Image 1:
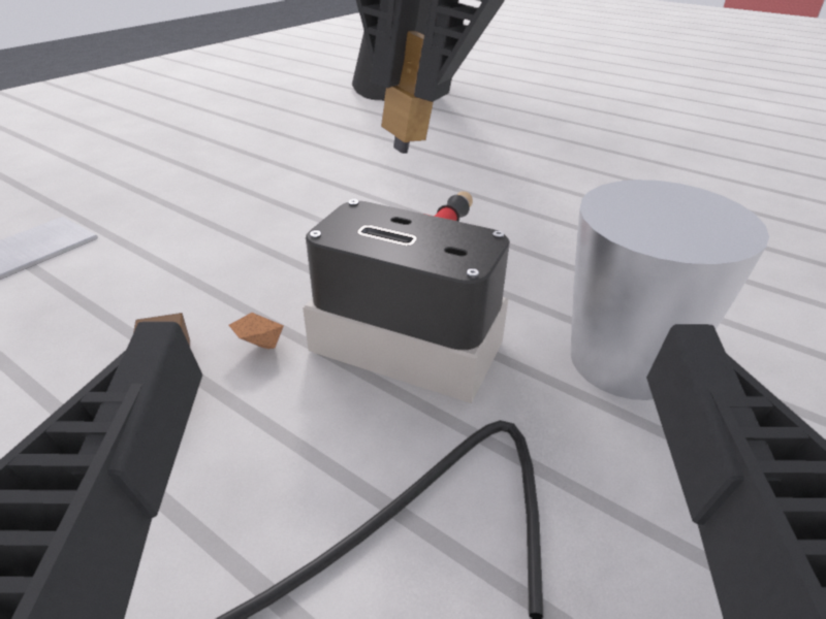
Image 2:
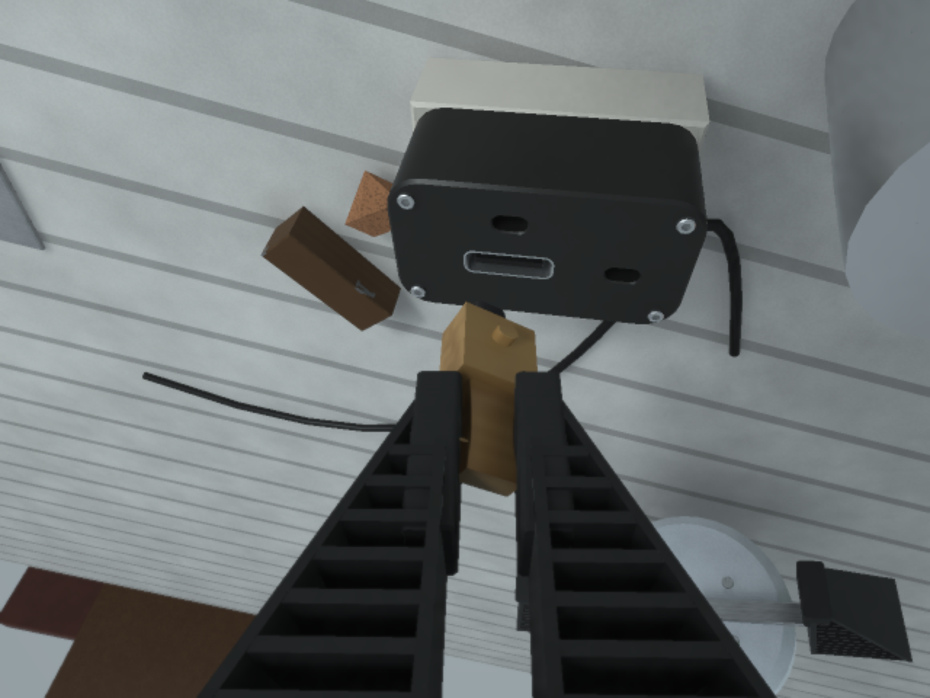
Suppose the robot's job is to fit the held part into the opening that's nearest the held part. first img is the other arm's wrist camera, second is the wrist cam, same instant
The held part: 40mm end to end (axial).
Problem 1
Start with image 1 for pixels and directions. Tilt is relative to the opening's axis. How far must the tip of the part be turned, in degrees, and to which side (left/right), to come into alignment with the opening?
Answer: 9.4 degrees, right

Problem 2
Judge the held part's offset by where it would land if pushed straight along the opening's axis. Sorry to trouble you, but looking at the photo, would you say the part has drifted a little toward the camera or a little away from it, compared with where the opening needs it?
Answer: away

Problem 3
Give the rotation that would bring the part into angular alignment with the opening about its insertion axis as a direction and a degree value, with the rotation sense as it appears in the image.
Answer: anticlockwise 29.9 deg

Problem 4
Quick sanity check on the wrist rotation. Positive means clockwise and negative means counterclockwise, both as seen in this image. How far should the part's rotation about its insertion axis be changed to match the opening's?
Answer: -29.9°

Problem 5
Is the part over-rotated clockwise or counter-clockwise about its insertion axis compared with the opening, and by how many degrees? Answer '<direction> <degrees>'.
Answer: clockwise 29.9

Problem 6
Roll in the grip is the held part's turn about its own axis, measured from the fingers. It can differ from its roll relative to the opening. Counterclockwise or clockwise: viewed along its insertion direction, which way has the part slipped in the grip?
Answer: It has slipped clockwise in the grip.
